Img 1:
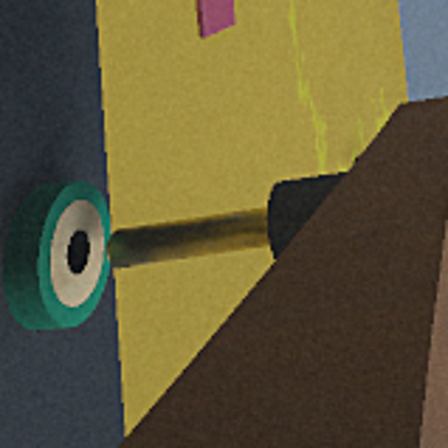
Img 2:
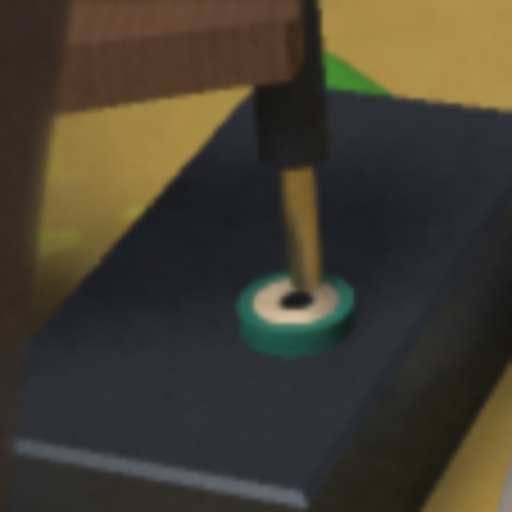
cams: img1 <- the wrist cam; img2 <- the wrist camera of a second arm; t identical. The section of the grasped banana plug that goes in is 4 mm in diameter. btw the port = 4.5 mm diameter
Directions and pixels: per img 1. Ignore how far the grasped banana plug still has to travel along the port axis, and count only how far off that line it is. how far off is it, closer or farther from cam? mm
farther, 1.9 mm
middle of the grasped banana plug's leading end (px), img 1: [113, 249]
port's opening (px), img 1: [78, 252]
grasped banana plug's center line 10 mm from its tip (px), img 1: [206, 235]
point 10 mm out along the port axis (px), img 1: [175, 243]
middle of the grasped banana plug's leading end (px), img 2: [306, 287]
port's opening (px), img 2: [296, 301]
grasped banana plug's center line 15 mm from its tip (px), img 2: [297, 177]
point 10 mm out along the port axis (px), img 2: [289, 231]
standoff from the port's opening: 2.7 mm
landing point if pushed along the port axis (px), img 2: [308, 305]
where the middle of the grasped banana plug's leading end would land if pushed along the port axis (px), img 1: [87, 251]
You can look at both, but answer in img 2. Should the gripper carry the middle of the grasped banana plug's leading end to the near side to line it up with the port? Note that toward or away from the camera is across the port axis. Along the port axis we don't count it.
no
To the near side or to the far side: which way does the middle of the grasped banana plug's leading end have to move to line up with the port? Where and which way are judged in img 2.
far side
